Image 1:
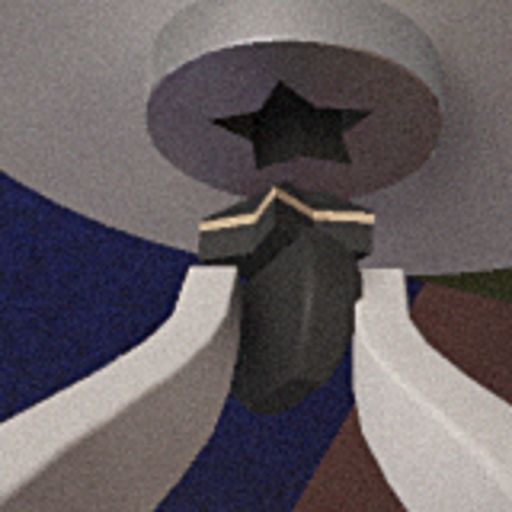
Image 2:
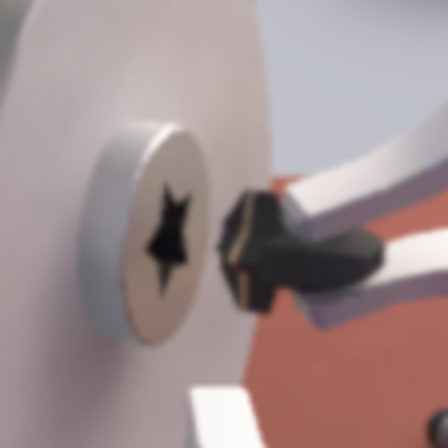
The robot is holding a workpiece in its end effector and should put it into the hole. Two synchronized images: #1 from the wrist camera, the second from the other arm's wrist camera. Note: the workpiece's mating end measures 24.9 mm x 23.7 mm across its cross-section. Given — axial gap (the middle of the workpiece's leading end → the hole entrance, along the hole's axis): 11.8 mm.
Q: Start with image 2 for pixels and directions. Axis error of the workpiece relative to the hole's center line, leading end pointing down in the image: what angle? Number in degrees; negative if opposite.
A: 0

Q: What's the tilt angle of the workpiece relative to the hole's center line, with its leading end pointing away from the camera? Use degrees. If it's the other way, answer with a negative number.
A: 0

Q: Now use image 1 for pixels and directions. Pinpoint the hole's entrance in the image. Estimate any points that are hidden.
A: [294, 130]

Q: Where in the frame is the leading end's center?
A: [291, 198]

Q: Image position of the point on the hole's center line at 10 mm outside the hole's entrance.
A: [292, 187]

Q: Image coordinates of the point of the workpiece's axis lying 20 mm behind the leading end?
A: [287, 322]

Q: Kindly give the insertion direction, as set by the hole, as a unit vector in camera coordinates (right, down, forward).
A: [0.00, -0.89, 0.45]

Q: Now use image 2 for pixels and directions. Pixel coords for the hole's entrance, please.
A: [170, 237]

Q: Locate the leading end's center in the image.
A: [224, 244]

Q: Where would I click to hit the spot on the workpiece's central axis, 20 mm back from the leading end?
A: [320, 255]

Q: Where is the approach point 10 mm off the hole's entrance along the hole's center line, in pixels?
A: [216, 243]

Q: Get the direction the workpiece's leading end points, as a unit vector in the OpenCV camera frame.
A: [-0.90, -0.15, 0.40]

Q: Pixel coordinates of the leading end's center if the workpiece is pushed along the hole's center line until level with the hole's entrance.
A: [170, 237]

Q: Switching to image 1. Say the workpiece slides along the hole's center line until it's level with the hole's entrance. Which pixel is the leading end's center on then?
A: [294, 130]

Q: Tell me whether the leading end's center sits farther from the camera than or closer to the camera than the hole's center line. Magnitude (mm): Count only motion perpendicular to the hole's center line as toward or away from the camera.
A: 0.0 mm
